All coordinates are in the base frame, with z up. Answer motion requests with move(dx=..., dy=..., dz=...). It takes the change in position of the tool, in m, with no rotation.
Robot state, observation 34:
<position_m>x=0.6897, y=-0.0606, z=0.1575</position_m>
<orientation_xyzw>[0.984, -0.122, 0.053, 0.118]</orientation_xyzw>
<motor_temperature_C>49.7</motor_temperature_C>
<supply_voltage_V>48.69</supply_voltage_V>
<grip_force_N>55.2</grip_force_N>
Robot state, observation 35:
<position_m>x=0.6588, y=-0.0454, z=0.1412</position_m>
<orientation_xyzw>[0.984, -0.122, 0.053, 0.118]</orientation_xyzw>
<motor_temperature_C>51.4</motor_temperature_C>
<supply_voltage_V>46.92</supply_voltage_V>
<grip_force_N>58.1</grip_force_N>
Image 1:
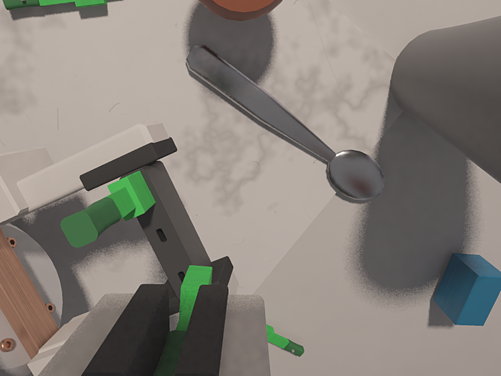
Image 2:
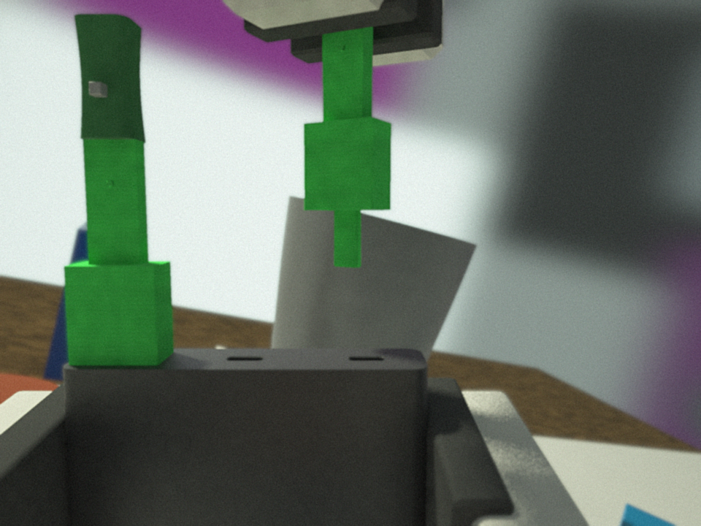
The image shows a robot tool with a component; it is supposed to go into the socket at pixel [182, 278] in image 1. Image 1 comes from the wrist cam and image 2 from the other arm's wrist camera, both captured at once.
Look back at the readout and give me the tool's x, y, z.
x=0.6588, y=-0.0454, z=0.1412
